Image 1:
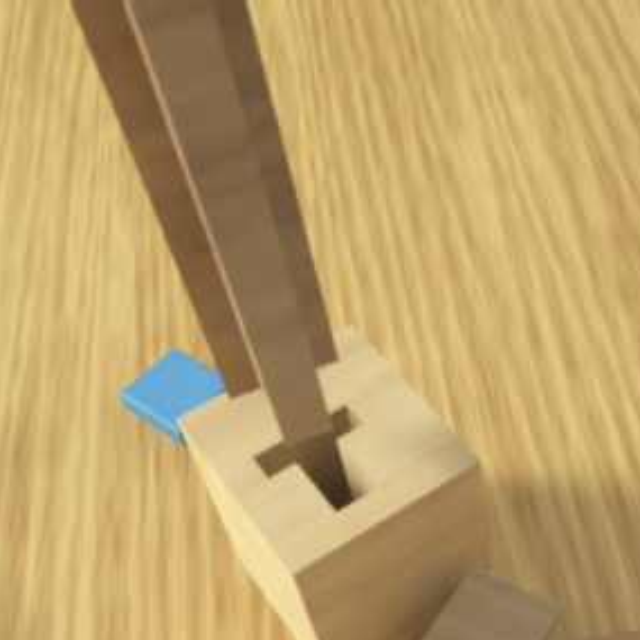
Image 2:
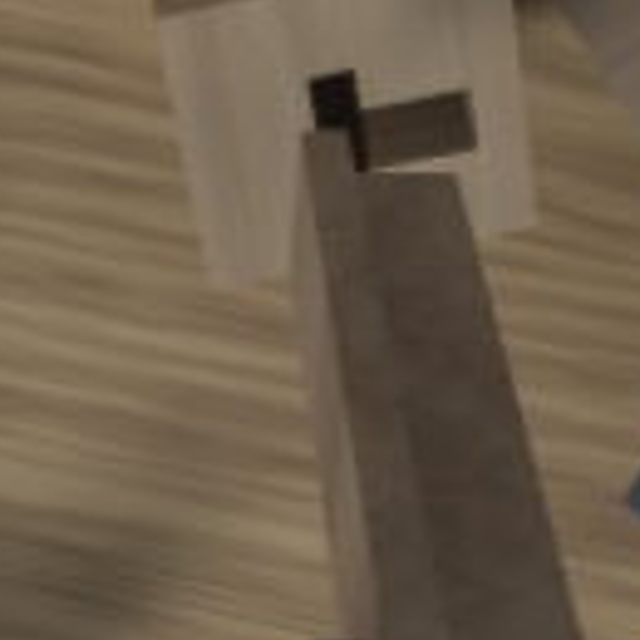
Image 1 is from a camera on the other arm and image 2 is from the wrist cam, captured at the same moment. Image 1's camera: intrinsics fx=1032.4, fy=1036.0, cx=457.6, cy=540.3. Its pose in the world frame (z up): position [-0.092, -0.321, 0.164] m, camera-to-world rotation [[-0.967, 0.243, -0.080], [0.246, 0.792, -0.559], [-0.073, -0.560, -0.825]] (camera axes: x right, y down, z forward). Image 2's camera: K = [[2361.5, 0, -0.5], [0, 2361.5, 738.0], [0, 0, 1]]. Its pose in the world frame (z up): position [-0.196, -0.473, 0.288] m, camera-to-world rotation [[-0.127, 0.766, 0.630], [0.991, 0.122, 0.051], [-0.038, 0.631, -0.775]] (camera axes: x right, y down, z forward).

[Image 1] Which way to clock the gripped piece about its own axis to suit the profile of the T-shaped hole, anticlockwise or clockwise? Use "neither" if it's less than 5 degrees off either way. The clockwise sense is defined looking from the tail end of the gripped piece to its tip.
Anticlockwise

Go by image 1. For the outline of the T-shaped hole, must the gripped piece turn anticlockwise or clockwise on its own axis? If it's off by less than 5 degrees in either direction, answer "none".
Anticlockwise

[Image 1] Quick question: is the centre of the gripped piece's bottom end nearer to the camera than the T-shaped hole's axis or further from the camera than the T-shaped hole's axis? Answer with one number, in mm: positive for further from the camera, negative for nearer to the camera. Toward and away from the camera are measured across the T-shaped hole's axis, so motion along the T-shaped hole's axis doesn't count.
3.2

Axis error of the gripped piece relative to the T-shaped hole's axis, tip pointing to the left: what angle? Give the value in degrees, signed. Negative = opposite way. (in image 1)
-0.8
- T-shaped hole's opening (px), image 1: (327, 464)
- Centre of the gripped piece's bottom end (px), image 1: (292, 398)
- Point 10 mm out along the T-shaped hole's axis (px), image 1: (315, 421)
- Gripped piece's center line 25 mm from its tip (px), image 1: (249, 265)
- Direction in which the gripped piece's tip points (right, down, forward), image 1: [0.08, 0.54, 0.84]
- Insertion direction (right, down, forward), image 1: [0.07, 0.56, 0.83]
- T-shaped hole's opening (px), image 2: (396, 134)
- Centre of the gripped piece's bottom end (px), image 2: (373, 202)
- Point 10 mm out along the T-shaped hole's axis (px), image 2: (404, 175)
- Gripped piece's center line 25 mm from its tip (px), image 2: (397, 320)
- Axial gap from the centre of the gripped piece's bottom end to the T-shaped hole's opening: 12.5 mm
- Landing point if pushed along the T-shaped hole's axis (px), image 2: (363, 150)
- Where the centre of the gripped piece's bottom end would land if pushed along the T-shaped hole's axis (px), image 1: (309, 452)

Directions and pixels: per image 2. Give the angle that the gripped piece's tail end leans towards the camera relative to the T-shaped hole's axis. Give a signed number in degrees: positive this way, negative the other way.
-1.0
